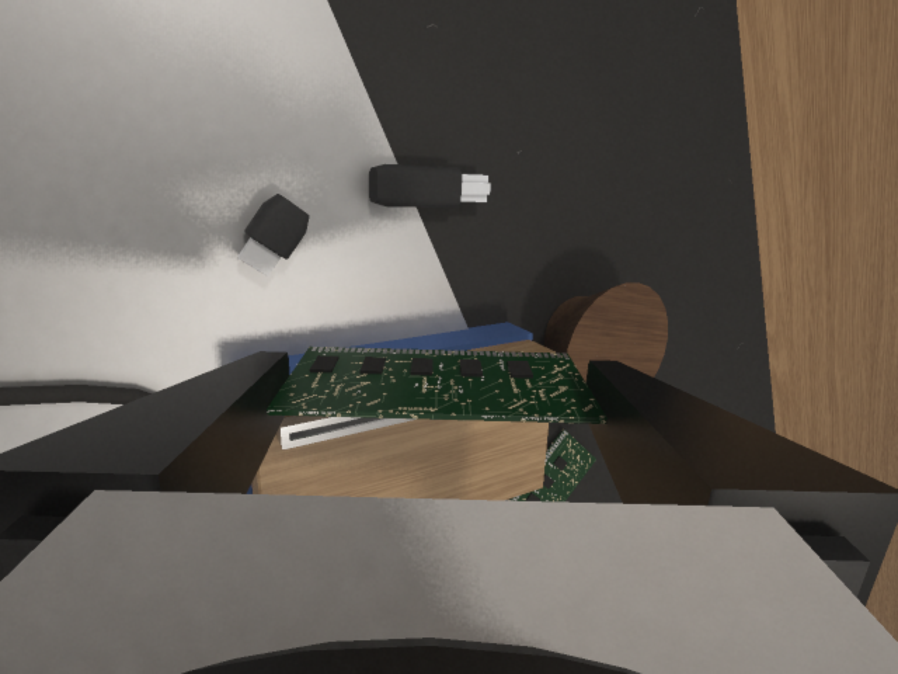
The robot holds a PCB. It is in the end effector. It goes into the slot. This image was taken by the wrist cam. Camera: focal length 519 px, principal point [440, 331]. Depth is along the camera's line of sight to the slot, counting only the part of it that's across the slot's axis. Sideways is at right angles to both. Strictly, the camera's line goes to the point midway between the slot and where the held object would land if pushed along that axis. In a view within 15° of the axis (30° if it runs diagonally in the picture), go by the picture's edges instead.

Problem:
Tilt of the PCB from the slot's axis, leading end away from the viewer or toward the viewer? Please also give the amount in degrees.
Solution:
20 degrees away
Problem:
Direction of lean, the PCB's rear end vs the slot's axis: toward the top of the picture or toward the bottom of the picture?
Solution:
Down
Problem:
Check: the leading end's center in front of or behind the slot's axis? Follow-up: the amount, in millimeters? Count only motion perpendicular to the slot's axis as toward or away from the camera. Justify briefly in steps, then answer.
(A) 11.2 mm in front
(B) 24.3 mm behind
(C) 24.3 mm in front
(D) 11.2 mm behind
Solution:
Leading end at [438, 351], slot at [398, 413]
Gap along the axis ≈ 29.9 mm
Pushed straight in, it lands at [400, 326]
Its miss has a component of 55.2 px toward the viewer
Scale that way ≈ 2.27 px/mm
Offset = 55.2 / 2.27 = 24.3 mm
Answer: C
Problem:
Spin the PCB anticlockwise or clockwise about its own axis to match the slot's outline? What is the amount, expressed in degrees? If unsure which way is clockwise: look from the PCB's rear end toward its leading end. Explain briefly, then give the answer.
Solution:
Across its leading end, its midline runs from [315, 348] to [561, 355]
Matched to the slot, that would run from [315, 348] to [561, 355]
So it's rolled about 0°
Answer: 0 degrees
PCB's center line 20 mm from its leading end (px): [438, 378]
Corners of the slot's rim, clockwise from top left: [294, 433], [485, 392], [485, 396], [294, 439]
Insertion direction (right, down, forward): [-0.47, -0.28, 0.84]
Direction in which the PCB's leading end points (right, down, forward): [0.01, -0.33, 0.94]
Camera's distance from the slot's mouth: 20.2 cm
